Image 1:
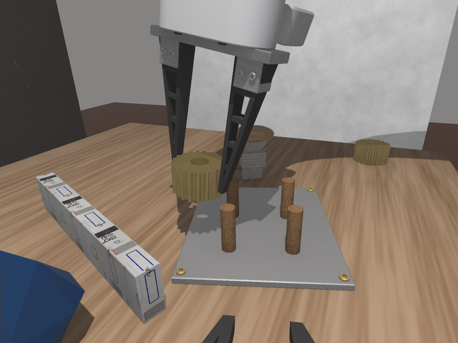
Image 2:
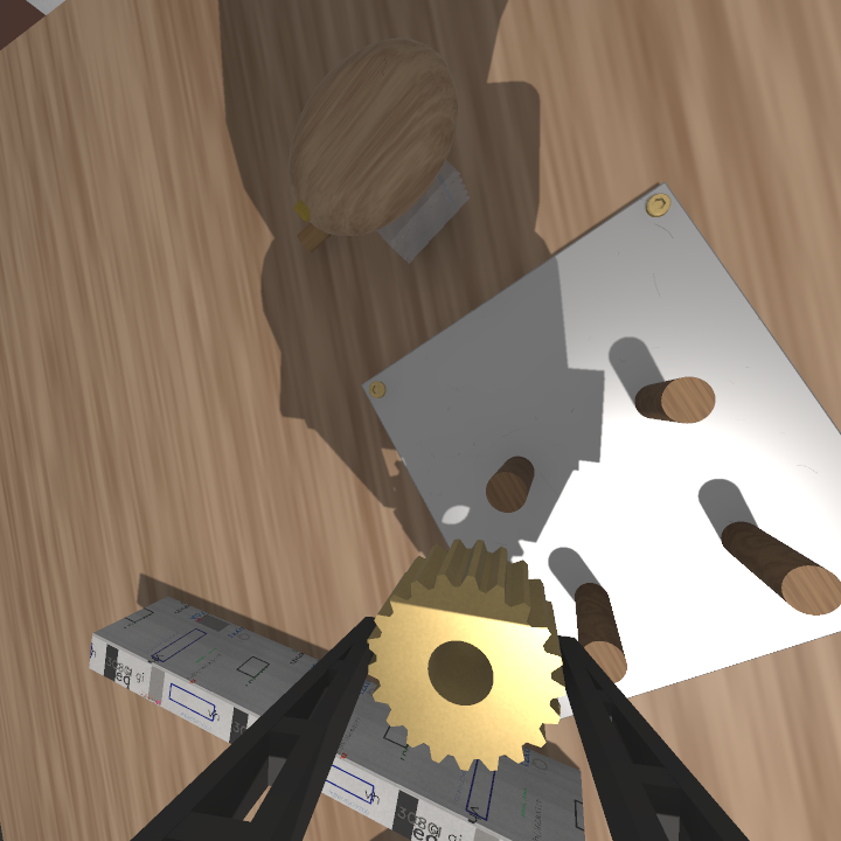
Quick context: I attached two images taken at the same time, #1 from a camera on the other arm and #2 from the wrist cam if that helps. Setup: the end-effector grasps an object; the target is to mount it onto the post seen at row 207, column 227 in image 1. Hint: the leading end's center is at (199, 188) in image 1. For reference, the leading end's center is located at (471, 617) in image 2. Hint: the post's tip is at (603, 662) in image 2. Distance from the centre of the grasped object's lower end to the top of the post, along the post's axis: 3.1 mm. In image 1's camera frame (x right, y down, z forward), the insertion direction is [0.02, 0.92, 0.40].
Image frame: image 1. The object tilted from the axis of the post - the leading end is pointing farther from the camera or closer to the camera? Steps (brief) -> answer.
Leading end at (199, 188)
20 mm back along its center line: (199, 165)
If it were straight, that would be at (197, 164)
The difference has a component of 0.6 px closer to the camera
At about 0.5 px/mm, that's 0.6 / 0.5 = 1.2 mm
Its rear end leans asin(1.2 / 20) = 3° that way, so its leading end points farther from the camera
Answer: farther

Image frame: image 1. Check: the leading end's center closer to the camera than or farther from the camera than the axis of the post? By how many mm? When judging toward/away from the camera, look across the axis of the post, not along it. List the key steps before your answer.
Image 1: leading end at (199, 188), post at (227, 207)
Image 2: leading end at (471, 617), post at (603, 662)
Let g be the gap along the axis, d the offset away from image 1's camera, and s the offset to the right in image 1
s ≈ -20.0 mm
In image 1 it looks 15.3 mm out along the axis: 0.86 g + 0.5 d + 0.03 s = 15.3
In image 2 it looks -9.8 mm out along the axis: 0.51 g - 0.75 d - 0.42 s = -9.8
Solving: g = 3.1 mm, d = 26.4 mm
Answer: farther, 26.4 mm

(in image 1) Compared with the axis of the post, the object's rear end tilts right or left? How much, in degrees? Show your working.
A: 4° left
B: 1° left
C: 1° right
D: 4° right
Leading end at (199, 188)
20 mm back along its center line: (199, 165)
If it were straight, that would be at (197, 164)
The difference has a component of 1.8 px right
At about 1.34 px/mm, that's 1.8 / 1.34 = 1.3 mm
Its rear end leans asin(1.3 / 20) = 4° that way, so its leading end points left
Answer: D
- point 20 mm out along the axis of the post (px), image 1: (226, 181)
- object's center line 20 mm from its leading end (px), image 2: (462, 663)
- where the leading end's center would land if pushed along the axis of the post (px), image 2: (474, 611)
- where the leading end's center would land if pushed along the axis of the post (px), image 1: (199, 191)
